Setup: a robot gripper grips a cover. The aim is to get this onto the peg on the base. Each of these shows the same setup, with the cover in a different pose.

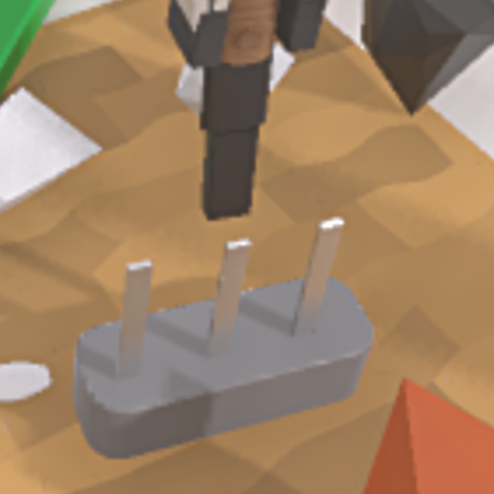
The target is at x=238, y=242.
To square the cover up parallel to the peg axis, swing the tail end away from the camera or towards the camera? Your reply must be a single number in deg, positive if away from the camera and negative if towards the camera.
-4
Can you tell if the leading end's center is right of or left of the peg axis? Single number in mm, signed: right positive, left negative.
-4.1
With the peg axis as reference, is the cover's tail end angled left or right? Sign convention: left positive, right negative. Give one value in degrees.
4
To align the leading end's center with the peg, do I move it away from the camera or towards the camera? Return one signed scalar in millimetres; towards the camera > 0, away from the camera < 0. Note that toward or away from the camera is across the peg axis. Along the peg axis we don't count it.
-3.3
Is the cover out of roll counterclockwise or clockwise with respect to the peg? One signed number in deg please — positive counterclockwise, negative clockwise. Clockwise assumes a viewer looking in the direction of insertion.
-5
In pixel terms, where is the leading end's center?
x=225, y=210
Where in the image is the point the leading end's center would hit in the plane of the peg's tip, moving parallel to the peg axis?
x=218, y=249
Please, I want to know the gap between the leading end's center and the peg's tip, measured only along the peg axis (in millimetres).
13.0

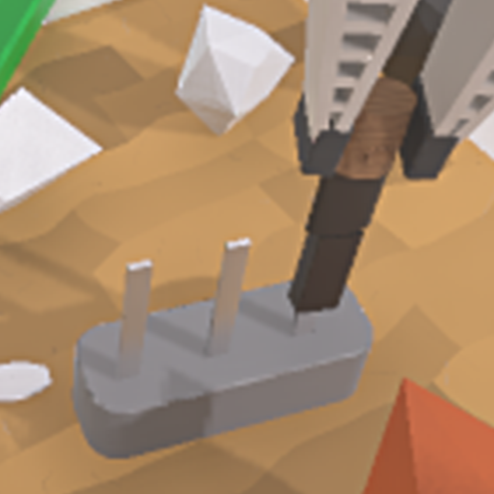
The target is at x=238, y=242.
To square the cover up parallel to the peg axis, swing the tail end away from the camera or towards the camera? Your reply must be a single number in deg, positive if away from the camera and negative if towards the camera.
-1
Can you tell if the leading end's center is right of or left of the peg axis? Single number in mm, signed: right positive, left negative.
19.3
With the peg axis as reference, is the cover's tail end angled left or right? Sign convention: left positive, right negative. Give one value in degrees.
-2
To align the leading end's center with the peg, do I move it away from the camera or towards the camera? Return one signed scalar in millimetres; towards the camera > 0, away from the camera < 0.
-14.8
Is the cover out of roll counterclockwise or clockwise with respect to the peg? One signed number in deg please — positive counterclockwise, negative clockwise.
-5
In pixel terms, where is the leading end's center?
x=312, y=302
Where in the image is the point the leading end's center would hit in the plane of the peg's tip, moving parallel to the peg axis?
x=310, y=310
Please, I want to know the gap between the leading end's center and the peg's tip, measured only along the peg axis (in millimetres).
2.7

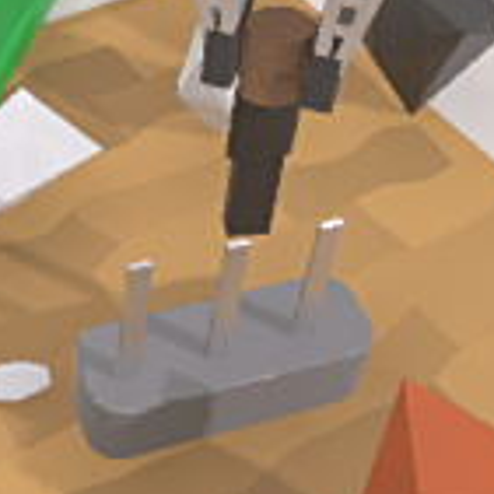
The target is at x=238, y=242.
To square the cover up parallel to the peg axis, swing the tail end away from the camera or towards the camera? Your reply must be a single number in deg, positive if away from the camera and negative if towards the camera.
3
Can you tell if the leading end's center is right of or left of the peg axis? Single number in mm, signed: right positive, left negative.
1.1
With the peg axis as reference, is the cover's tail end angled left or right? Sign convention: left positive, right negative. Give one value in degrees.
1
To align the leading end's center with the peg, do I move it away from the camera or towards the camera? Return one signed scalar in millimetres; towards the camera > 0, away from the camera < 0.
-1.7
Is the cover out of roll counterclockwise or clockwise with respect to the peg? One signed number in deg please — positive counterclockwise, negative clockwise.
-11
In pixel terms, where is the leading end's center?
x=245, y=227
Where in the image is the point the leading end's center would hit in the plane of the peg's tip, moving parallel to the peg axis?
x=241, y=248
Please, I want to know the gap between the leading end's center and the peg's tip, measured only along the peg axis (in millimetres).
7.3

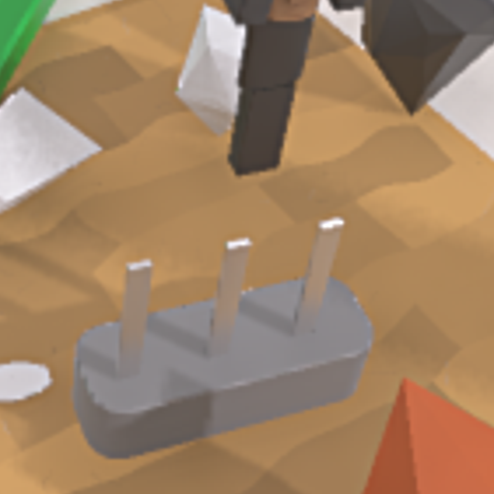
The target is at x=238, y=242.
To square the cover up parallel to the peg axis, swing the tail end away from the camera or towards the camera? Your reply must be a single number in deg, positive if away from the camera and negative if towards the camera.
0
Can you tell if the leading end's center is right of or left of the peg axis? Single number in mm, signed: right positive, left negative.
0.0
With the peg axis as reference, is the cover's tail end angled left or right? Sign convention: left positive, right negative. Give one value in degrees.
0
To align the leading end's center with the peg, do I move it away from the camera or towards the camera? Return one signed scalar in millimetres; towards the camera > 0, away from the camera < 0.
0.0
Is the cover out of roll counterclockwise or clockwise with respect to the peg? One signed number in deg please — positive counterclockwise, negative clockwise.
0
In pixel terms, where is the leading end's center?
x=252, y=164
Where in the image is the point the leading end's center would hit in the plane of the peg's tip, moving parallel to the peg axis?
x=238, y=241
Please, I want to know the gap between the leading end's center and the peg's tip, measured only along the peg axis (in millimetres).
25.4

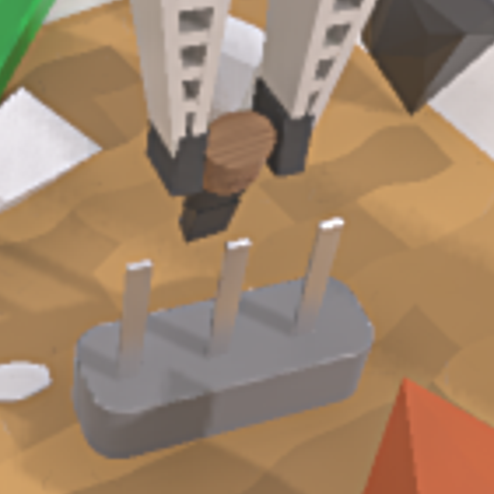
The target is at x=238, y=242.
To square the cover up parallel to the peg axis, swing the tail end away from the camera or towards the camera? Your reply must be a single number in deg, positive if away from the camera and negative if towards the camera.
26
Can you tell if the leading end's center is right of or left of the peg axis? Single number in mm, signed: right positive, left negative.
-8.9
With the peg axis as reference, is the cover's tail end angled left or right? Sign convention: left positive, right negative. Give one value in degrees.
-5
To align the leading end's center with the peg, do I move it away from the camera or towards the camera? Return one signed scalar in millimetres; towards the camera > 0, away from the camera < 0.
1.1
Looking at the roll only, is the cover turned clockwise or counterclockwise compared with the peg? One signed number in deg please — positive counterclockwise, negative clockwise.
1
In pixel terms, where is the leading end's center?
x=202, y=226
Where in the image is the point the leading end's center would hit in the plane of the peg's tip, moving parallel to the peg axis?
x=201, y=231
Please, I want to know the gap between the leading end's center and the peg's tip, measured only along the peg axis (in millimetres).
2.0

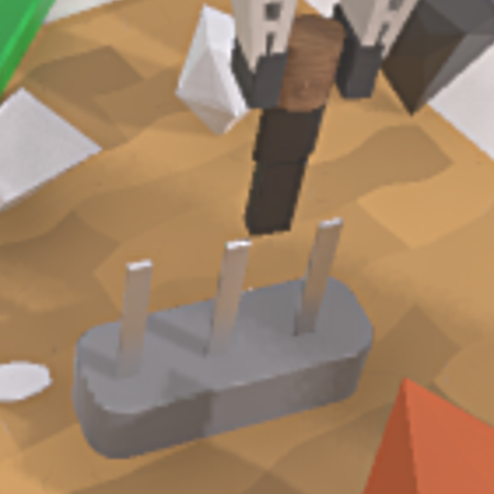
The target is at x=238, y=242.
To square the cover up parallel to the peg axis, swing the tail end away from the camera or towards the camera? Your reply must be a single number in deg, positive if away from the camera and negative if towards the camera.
3
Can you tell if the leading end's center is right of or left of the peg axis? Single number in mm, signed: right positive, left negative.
5.7
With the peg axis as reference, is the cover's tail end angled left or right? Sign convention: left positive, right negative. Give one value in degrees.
-1
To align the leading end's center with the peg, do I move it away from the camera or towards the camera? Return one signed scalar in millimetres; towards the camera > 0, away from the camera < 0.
5.9
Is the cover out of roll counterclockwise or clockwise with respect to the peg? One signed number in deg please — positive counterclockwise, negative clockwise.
-5
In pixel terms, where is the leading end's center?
x=266, y=225
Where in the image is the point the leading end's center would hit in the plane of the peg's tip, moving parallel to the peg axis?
x=265, y=229
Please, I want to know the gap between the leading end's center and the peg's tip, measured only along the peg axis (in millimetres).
1.2

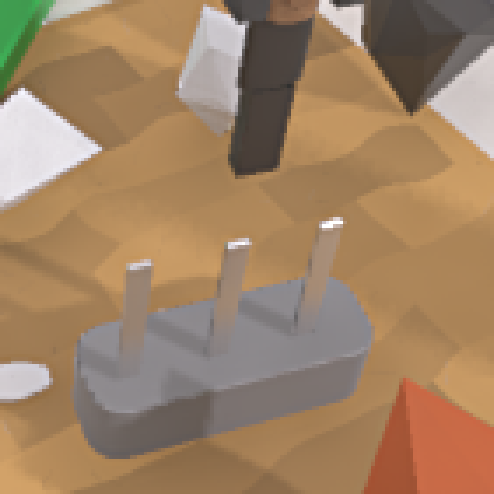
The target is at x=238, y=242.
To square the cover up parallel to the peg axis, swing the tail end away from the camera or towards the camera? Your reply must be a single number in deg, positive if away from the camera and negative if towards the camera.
0
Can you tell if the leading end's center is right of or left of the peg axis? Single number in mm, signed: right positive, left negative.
0.0
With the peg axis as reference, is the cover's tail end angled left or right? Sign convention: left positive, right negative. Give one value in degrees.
0
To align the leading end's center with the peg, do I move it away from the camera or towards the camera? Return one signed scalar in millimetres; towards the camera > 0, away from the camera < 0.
0.0
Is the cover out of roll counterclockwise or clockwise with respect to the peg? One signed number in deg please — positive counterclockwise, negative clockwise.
0
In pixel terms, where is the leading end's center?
x=252, y=165
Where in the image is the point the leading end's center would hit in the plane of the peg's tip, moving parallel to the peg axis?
x=238, y=242
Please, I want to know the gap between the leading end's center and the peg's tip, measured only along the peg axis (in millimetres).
25.1

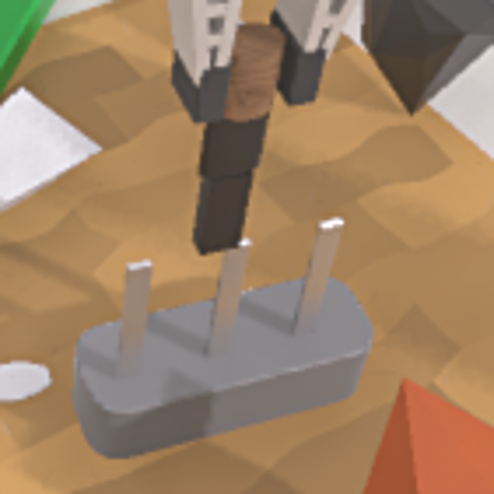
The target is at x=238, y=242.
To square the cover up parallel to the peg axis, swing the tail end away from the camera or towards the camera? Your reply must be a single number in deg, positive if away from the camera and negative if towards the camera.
0
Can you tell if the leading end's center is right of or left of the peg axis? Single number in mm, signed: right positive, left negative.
-5.0
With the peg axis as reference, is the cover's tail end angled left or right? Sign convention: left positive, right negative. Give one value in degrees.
0
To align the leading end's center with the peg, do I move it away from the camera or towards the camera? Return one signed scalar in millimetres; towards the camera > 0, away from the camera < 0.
-2.4
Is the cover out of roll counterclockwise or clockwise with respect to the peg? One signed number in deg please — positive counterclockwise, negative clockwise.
0
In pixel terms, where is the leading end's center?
x=215, y=243
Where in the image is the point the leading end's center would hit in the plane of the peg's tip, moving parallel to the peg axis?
x=215, y=245
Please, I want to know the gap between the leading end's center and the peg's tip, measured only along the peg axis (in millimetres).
0.7
